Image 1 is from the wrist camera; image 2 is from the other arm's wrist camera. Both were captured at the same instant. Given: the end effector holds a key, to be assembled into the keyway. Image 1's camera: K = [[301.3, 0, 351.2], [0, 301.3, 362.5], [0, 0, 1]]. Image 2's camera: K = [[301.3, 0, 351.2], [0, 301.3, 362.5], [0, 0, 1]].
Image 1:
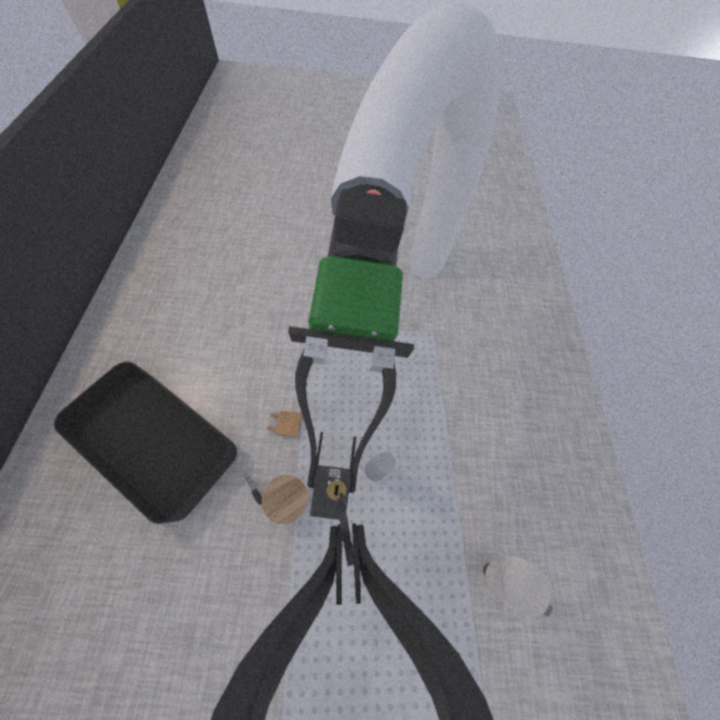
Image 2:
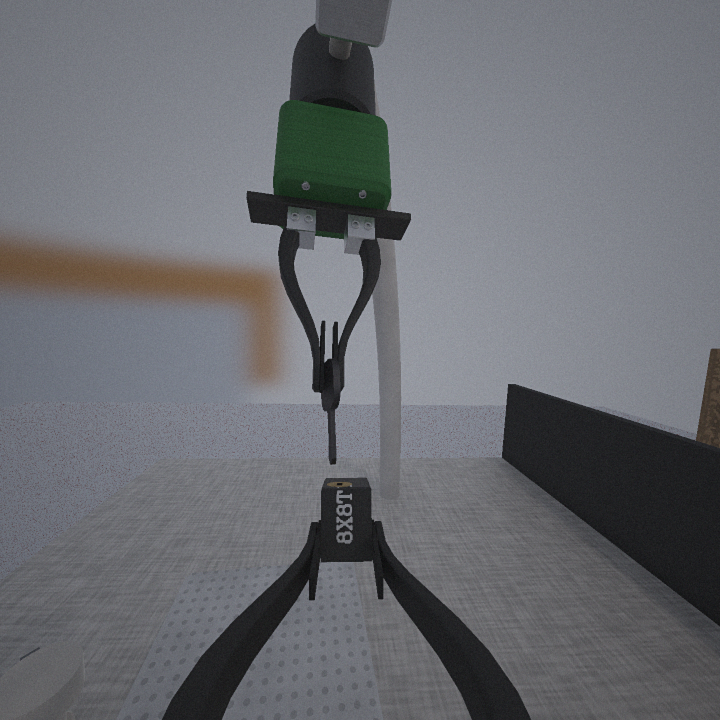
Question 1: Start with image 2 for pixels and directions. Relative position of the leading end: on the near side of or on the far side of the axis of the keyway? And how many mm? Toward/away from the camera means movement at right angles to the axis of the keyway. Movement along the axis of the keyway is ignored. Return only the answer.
0 mm

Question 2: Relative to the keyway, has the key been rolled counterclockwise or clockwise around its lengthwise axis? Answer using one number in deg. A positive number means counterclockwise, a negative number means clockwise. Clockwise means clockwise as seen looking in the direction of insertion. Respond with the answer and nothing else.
+18

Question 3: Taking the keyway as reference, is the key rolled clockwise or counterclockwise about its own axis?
counterclockwise

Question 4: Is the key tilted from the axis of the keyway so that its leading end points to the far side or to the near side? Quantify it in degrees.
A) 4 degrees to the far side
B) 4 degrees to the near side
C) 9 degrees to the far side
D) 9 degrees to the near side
B

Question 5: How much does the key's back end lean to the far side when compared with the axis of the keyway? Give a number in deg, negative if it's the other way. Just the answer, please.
+4

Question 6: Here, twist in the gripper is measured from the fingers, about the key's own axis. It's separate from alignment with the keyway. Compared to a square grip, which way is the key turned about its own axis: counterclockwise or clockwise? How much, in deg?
9 degrees counterclockwise

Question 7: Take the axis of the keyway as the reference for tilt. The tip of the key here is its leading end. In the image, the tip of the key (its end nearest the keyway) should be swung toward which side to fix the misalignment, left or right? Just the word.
left

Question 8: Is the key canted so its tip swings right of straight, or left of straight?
Right
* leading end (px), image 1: (341, 495)
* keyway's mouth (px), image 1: (336, 490)
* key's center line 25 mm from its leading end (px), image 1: (343, 514)
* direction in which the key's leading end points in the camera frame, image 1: [-0.08, 0.03, 1.00]
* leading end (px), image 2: (332, 464)
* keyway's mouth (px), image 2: (339, 484)
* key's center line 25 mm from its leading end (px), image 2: (330, 413)
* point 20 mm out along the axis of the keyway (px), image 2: (339, 442)
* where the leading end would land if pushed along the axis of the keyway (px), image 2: (332, 484)
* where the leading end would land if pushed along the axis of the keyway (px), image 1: (341, 491)

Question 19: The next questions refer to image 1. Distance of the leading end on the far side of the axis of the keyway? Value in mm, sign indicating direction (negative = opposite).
+1

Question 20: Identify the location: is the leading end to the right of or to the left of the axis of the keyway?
right

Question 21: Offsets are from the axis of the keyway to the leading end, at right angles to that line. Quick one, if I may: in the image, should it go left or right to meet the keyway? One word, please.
left
